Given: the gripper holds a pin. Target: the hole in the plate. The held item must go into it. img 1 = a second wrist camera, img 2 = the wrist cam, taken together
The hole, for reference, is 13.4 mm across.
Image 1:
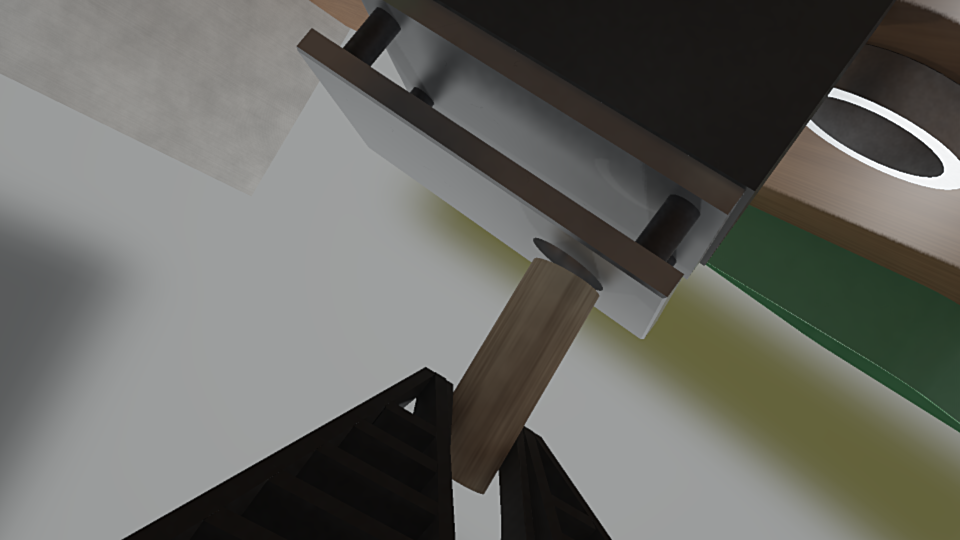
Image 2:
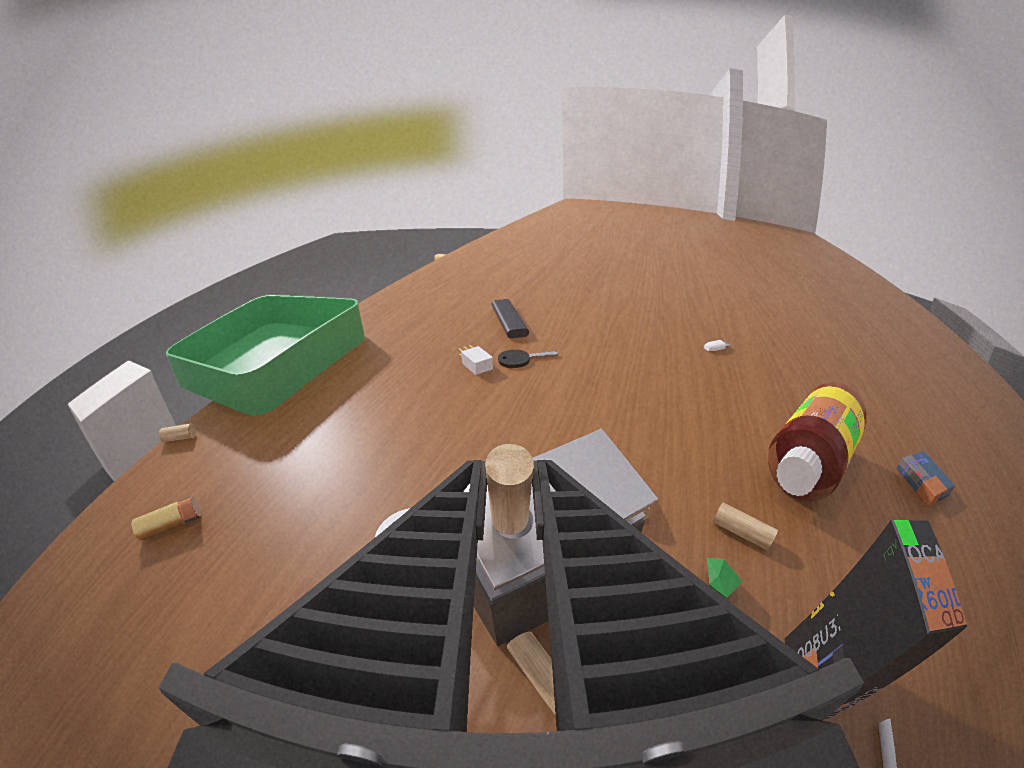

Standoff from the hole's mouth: 1.8 mm
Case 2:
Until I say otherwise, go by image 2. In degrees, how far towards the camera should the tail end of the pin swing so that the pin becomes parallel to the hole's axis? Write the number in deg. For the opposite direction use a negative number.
-4
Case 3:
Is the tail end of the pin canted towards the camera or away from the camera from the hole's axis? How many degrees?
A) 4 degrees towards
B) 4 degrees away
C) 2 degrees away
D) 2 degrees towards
A
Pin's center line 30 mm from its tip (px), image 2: [509, 472]
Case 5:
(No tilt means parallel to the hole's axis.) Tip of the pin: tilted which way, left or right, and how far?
5° to the right
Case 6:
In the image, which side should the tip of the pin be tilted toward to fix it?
Left
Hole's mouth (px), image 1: [567, 264]
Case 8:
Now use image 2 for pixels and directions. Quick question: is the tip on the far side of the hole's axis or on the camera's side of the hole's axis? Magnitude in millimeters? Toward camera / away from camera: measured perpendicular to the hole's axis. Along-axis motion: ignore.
Camera's side, 0.5 mm
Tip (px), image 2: [509, 517]
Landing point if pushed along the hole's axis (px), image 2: [509, 520]
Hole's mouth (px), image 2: [512, 519]
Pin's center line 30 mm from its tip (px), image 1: [465, 447]
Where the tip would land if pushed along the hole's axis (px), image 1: [573, 268]
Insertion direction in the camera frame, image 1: [0.61, -0.79, 0.11]
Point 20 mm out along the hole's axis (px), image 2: [519, 488]
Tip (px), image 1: [566, 277]
